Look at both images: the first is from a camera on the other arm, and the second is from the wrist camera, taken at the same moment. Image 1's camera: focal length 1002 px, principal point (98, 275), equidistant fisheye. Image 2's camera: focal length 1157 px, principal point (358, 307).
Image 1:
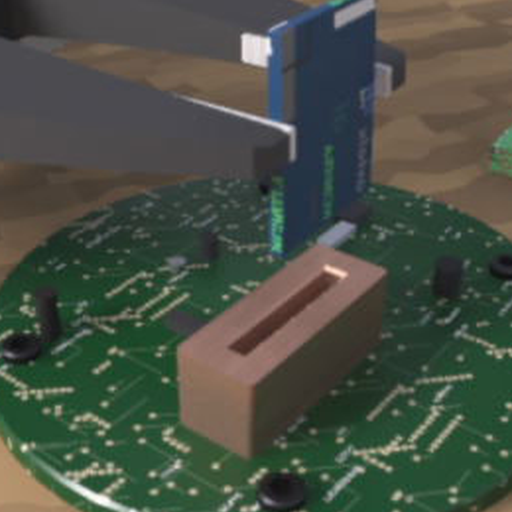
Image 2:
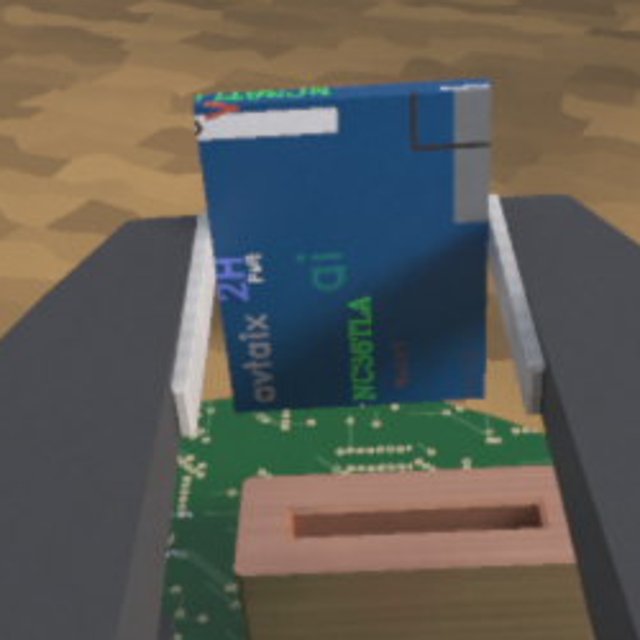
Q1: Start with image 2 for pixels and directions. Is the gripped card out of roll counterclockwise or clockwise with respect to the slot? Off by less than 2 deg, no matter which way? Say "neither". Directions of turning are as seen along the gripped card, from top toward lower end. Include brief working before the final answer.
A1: Across its lower end, its midline runs from (235, 407) to (483, 393)
Matched to the slot, that would run from (235, 405) to (484, 395)
So it's rolled about 1° counterclockwise
So: neither
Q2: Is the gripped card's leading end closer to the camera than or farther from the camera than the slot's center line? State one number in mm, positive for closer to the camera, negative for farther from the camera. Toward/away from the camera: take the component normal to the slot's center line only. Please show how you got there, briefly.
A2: Image 2: lower end at (359, 400), slot at (415, 517)
Image 1: lower end at (322, 220), slot at (287, 307)
Let g be the gap along the axis, d the offset away from image 2's camera, and s the offset to the right in image 2
s ≈ -5.0 mm
In image 2 it looks 11.2 mm out along the axis: 0.72 g + 0.7 d + 0.02 s = 11.2
In image 1 it looks 12.6 mm out along the axis: 0.82 g - 0.33 d - 0.47 s = 12.6
Solving: g = 13.4 mm, d = 2.3 mm
So: -2.3
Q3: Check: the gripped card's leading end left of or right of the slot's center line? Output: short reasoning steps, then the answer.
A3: Lower end at (359, 400), slot at (415, 517)
Gap along the axis ≈ 13.4 mm
Pushed straight in, it lands at (365, 502)
Its miss has a component of 49.5 px left
Scale that way ≈ 9.82 px/mm
Offset = 49.5 / 9.82 = 5.0 mm
So: left
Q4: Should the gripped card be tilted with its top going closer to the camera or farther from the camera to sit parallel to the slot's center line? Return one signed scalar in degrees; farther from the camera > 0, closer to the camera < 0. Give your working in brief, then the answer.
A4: If it were straight, the gripped card would be seen about 51° from end-on
It's seen about 51° from end-on
Its top leans 51 - 51 = 0°
So: 0
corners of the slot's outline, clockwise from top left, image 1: (225, 344), (325, 267), (343, 274), (244, 353)
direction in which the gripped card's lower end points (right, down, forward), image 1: [0.09, 0.84, 0.54]
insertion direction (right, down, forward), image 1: [0.09, 0.84, 0.54]
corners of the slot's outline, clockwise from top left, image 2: (291, 510), (538, 500), (543, 524), (290, 534)
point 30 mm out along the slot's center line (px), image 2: (409, 265)
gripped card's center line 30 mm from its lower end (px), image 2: (342, 113)
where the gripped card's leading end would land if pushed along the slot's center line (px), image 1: (320, 298)
